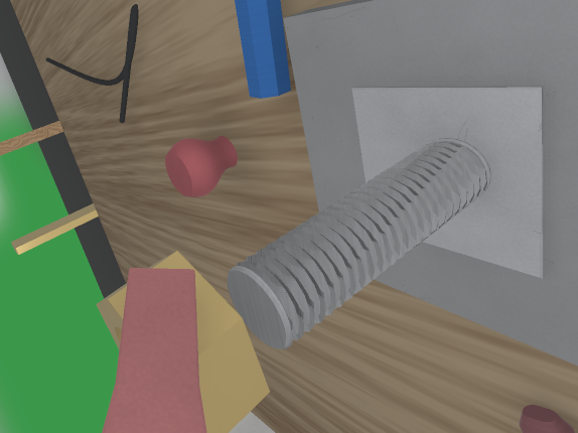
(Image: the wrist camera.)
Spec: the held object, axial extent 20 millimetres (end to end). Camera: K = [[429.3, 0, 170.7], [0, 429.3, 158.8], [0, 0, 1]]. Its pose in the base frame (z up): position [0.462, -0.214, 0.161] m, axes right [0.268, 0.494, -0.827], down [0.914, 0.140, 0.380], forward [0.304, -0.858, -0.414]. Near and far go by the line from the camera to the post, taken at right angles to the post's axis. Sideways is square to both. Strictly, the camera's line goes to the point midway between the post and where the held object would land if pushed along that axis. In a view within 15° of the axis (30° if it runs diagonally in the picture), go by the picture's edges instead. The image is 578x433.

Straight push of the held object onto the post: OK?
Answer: No. Tilt the held object's tail end 4.8° toward the top of the picture, pivoting on its leading end. Move the held object 4.4 mm toward the bottom of the picture and 5.6 mm nearer to the camera. Then push it straight on.
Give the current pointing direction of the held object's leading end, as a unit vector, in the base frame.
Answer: [-0.08, -0.04, -1.00]
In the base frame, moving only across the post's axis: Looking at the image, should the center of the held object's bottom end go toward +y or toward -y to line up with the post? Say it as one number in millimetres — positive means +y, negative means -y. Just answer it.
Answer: 7.1
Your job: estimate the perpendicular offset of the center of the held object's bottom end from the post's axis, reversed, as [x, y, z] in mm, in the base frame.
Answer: [-0.5, 7.1, 0.0]
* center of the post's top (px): (254, 308)
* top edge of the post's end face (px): (230, 272)
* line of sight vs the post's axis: 65.7°
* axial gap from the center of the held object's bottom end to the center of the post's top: 10.5 mm
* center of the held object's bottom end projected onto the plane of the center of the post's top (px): (237, 298)
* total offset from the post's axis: 7.1 mm
